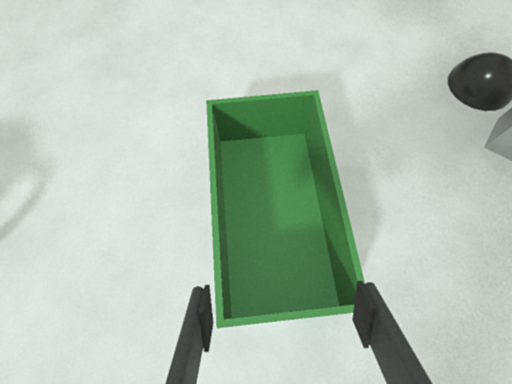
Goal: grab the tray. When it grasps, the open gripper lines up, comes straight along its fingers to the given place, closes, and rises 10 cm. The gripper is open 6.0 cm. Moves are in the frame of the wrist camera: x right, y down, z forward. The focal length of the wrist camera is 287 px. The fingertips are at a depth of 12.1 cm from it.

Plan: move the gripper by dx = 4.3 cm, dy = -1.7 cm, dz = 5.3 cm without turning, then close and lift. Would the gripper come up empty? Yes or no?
No
